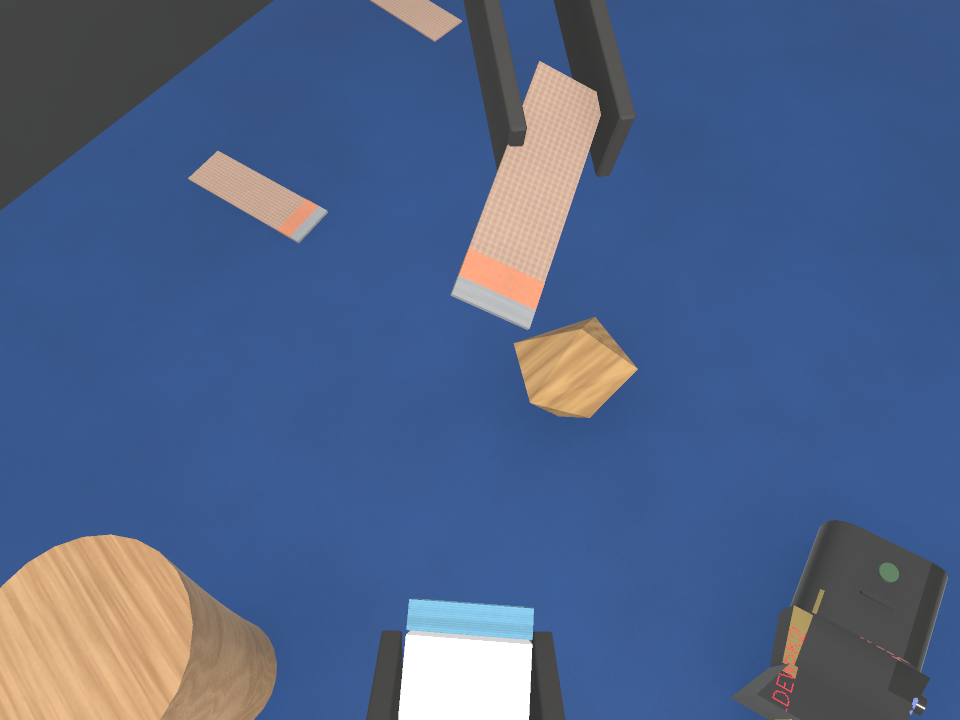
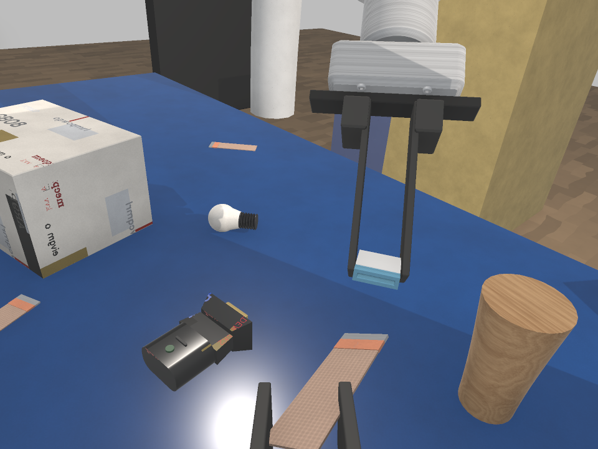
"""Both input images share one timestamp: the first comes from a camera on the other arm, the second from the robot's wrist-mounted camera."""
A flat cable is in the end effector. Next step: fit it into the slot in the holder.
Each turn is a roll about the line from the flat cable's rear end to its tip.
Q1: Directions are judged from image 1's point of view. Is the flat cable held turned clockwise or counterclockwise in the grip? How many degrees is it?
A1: Clockwise, 15°

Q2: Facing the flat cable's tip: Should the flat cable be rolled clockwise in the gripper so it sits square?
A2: No

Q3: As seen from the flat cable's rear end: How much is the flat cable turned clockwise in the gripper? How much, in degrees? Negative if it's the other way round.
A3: -15

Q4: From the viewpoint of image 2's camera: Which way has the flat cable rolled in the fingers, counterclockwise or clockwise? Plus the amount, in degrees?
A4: Counterclockwise, 15°
